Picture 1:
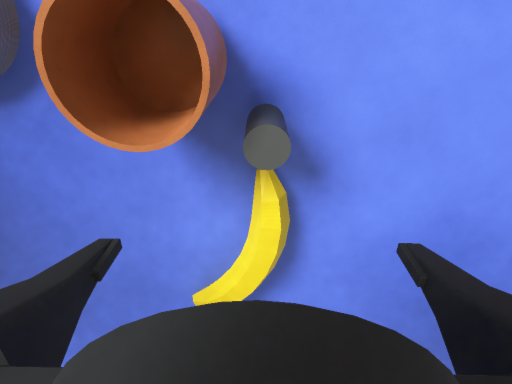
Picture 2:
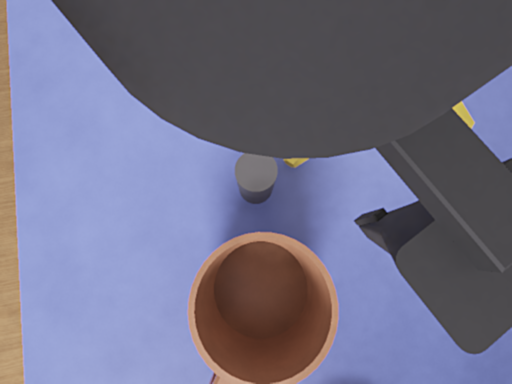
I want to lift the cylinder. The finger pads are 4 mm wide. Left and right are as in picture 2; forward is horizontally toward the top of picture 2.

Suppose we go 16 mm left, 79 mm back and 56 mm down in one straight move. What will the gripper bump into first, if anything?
Nothing
